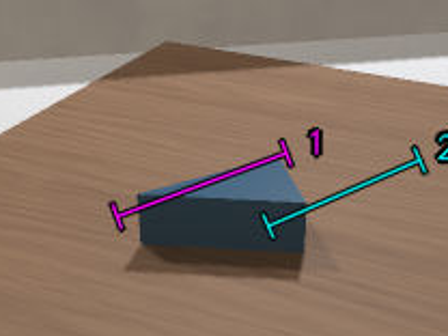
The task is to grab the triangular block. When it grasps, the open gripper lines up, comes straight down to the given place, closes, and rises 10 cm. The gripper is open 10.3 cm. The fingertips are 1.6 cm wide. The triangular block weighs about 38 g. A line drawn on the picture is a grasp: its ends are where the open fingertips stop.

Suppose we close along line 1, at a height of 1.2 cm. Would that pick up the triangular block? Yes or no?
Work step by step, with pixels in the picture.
Open fingertips: [117, 216] and [286, 153]
Way in: clear.
Between the pads: nothing. They close 0.2 cm to the side of it.
Answer: No
